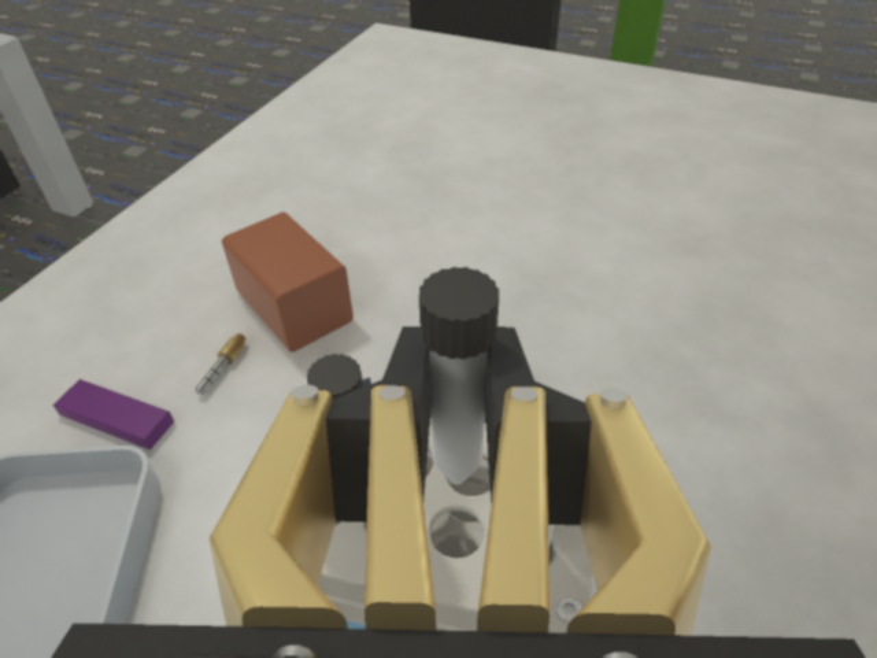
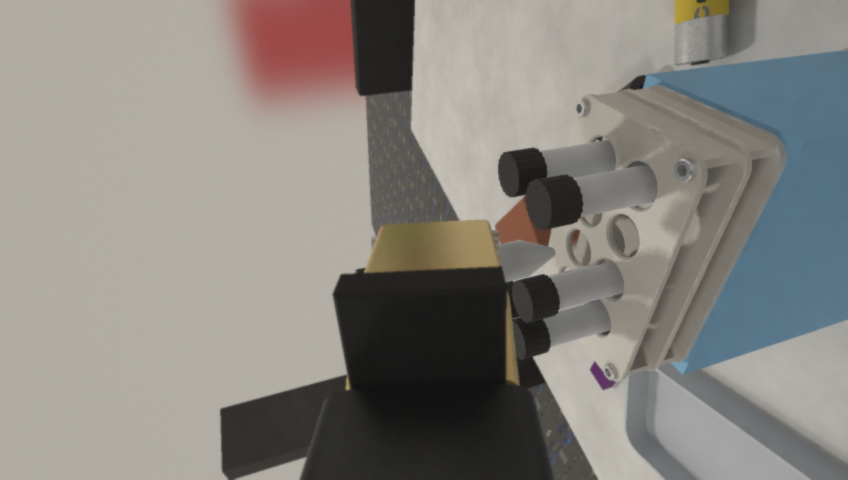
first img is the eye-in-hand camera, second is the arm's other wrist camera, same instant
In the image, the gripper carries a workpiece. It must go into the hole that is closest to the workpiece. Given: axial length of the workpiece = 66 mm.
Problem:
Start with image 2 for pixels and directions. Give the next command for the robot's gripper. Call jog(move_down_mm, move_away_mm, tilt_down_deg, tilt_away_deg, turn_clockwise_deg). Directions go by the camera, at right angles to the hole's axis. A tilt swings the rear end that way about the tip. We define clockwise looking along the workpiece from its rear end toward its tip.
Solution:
jog(0.0, 0.0, 0, 0, 0)
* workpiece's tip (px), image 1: (457, 479)
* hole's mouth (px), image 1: (457, 531)
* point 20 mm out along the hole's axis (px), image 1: (457, 495)
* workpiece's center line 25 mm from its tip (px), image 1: (457, 422)
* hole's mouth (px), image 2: (621, 236)
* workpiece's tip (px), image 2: (552, 251)
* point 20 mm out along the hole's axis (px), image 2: (573, 247)
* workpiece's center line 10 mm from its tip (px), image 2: (526, 257)
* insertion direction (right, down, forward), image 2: [0.95, -0.19, 0.26]
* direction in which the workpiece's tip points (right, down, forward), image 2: [0.95, -0.19, 0.26]
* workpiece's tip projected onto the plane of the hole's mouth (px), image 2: (621, 236)
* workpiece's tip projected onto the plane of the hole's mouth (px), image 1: (456, 531)
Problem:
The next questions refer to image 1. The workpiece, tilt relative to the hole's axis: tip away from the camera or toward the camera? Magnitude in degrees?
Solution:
0°
